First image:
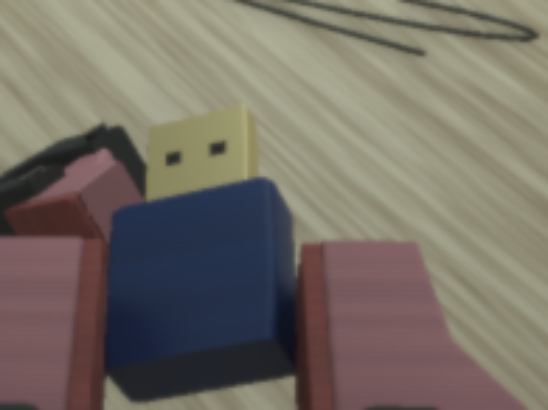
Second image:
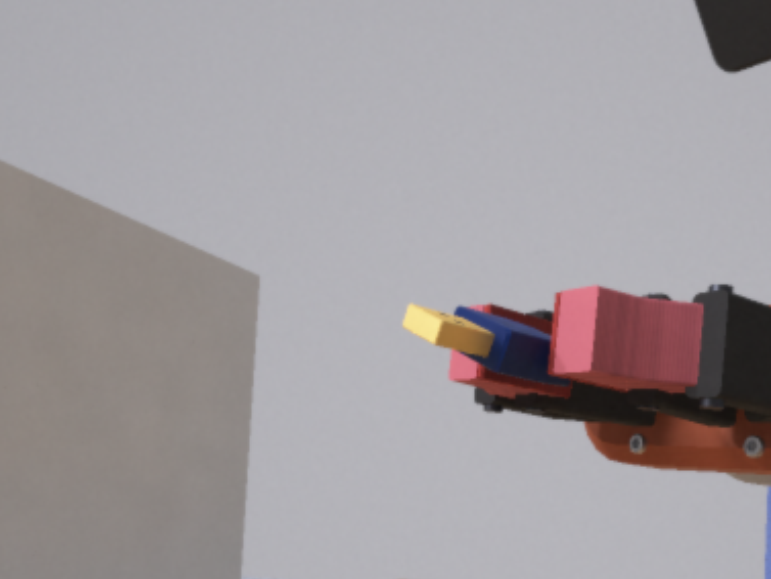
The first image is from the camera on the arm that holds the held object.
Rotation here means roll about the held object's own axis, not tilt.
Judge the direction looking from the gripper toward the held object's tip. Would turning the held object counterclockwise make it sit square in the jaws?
No
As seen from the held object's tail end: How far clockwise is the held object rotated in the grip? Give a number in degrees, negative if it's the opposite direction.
-20.8
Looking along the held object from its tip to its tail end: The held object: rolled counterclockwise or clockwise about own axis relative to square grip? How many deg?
20.8° clockwise
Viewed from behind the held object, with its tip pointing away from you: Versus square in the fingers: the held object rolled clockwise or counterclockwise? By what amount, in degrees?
20.8° counterclockwise
